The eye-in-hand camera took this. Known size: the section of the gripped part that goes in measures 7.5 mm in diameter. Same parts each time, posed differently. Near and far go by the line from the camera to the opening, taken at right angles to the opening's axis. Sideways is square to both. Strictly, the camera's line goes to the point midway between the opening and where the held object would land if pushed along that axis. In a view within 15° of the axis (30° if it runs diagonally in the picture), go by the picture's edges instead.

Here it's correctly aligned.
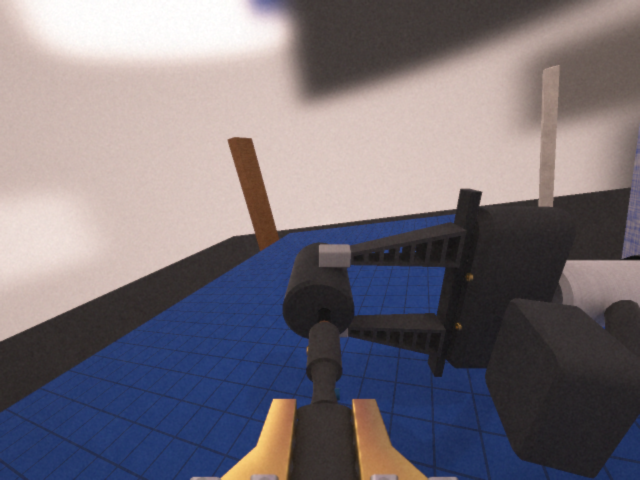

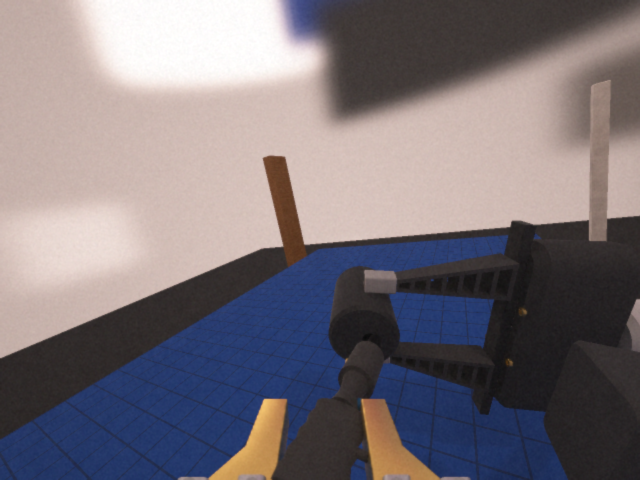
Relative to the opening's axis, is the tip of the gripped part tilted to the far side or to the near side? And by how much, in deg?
far side, 13 degrees

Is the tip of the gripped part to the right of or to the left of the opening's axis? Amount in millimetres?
right, 3 mm
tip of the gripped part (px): [375, 340]
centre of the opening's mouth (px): [369, 339]
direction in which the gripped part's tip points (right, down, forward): [0.41, -0.09, 0.91]

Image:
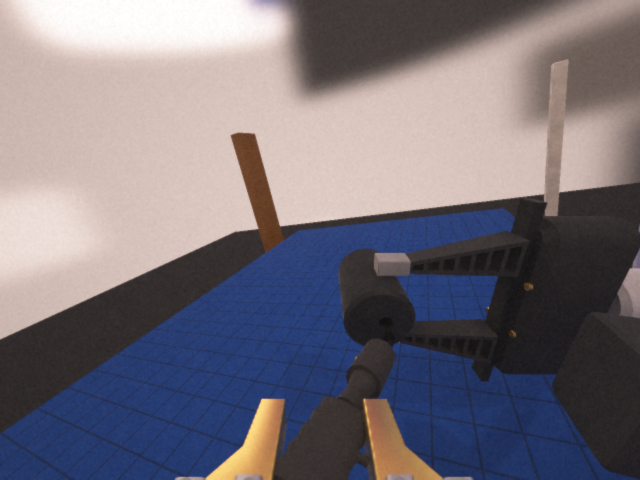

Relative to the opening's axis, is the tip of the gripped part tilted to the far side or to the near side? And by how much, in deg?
far side, 22 degrees

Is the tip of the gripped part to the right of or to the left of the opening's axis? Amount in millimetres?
left, 1 mm
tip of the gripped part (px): [389, 337]
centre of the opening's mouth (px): [385, 322]
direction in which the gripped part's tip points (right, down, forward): [0.50, -0.14, 0.85]

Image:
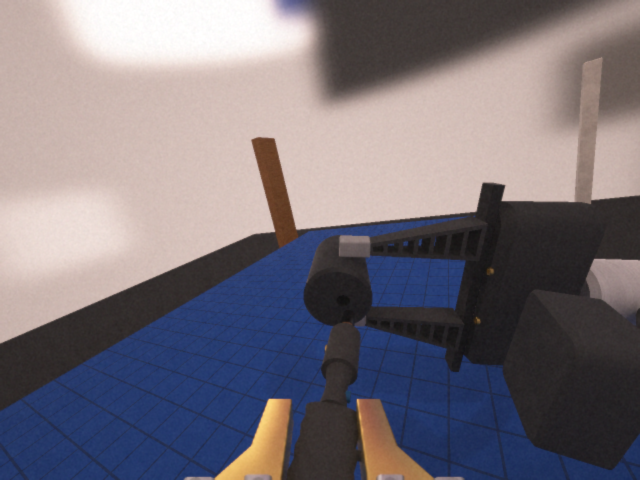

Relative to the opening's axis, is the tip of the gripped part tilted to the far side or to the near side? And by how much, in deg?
0 degrees

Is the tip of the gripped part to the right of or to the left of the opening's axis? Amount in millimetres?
right, 3 mm
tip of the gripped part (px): [348, 315]
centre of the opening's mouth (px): [343, 300]
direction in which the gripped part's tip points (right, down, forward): [0.20, -0.33, 0.92]

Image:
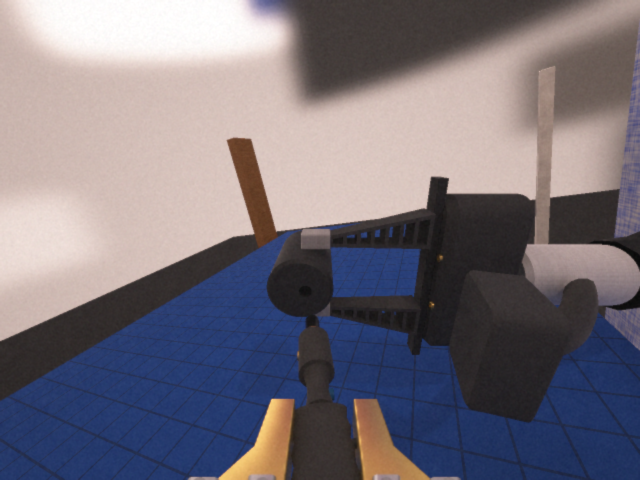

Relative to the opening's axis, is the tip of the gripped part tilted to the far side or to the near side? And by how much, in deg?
far side, 4 degrees

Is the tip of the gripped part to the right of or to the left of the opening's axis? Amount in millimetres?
right, 6 mm
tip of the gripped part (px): [311, 320]
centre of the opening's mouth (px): [305, 291]
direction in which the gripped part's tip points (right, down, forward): [-0.10, -0.27, 0.96]

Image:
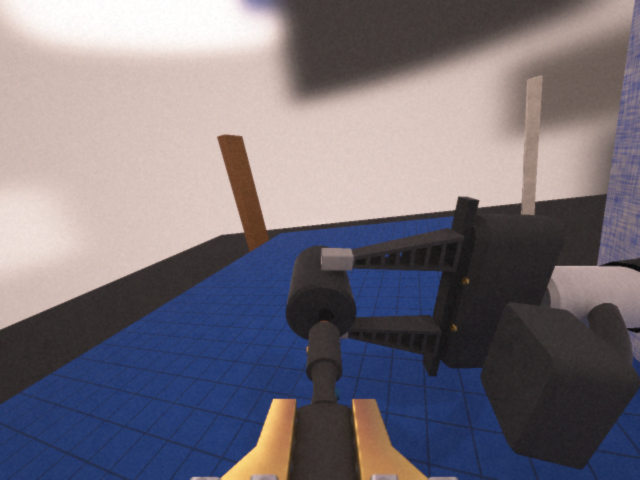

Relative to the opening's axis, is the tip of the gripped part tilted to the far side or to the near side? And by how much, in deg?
0 degrees

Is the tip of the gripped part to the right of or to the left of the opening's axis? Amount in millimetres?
left, 1 mm
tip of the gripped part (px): [324, 314]
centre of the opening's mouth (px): [327, 316]
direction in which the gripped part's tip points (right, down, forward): [0.00, -0.34, 0.94]

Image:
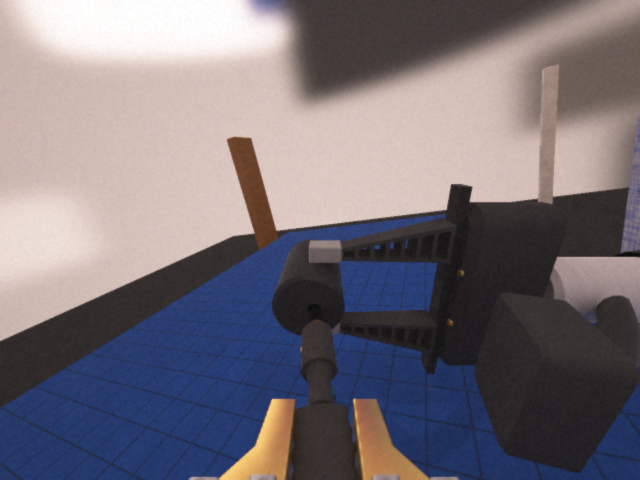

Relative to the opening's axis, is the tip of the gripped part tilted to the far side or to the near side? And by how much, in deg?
near side, 1 degree

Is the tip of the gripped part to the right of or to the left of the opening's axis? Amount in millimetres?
right, 1 mm
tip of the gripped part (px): [316, 312]
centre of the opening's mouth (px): [314, 309]
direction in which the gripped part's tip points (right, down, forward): [-0.07, -0.36, 0.93]
